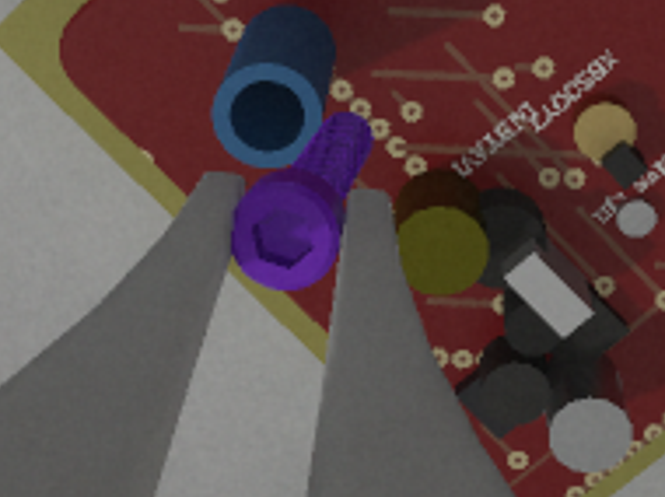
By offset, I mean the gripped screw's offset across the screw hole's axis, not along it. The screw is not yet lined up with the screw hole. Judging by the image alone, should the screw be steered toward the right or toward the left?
Toward the left

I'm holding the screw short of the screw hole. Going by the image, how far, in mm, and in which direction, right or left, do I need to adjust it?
5.9 mm, left

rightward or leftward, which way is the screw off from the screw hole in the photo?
rightward

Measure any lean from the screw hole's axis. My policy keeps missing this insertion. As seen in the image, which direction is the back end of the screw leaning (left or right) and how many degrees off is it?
Left, 7 degrees

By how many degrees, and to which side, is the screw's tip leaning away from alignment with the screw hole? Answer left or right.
7 degrees, right

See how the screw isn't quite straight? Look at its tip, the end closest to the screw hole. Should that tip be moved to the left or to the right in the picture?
Left

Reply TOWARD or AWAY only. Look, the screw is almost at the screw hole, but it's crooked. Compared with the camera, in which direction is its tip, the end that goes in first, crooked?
AWAY
